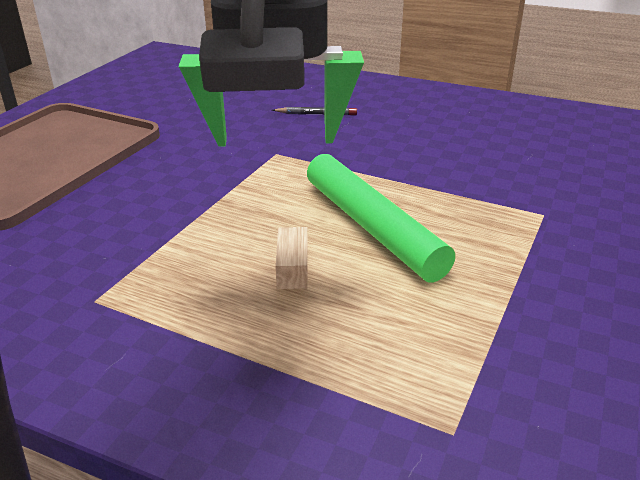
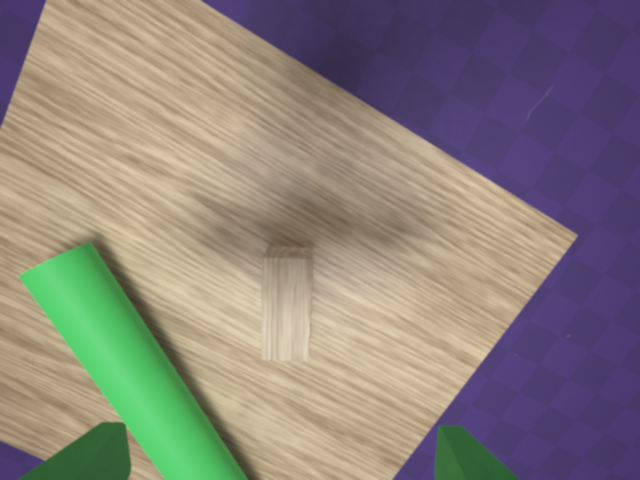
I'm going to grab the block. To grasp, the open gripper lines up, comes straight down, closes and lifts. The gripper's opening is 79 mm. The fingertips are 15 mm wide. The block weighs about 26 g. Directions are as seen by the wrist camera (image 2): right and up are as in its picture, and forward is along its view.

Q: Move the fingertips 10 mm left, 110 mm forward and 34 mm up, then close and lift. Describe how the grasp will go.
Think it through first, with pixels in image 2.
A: Open fingertips: [214, 272] and [355, 274]
Their height above the table: 20 mm
Way in: clear.
The fingers overlap it by 6 mm from their tips.
Width at the pads: 27 mm
Once gripped, the pads press on it head-on.
Weight: about 26 g
Center of mass: [288, 302], 20 mm horizontally from the middle of where it's gripped
The pads can hold that.
Answer: It's held firmly, and lifts cleanly.
